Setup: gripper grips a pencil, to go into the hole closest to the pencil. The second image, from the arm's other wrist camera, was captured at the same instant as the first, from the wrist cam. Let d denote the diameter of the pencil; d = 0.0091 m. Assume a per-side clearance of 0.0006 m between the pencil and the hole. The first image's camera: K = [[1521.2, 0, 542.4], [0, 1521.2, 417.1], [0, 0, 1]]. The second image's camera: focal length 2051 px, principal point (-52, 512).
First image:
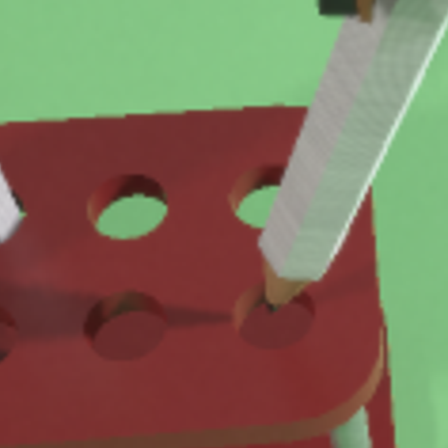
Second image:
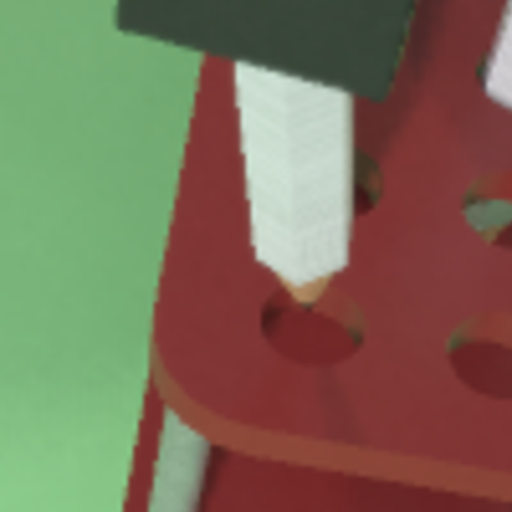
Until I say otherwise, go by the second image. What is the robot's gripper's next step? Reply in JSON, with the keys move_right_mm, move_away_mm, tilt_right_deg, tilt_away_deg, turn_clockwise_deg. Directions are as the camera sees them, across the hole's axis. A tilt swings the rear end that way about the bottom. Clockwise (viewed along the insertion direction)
{"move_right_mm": 0.9, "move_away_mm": 0.0, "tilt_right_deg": 6, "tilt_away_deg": 18, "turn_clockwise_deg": 0}
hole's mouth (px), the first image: (273, 314)
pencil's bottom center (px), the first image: (270, 310)
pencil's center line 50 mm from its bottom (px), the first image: (366, 89)
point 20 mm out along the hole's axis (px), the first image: (252, 220)
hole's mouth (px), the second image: (312, 323)
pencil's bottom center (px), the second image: (307, 305)
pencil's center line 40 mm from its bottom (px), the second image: (298, 124)
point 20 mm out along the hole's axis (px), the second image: (348, 191)
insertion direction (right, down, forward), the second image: [0.00, 0.50, 0.86]
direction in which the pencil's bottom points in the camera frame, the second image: [0.18, 0.26, 0.95]
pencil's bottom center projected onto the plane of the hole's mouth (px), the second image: (303, 320)
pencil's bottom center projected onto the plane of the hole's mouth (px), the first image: (273, 320)
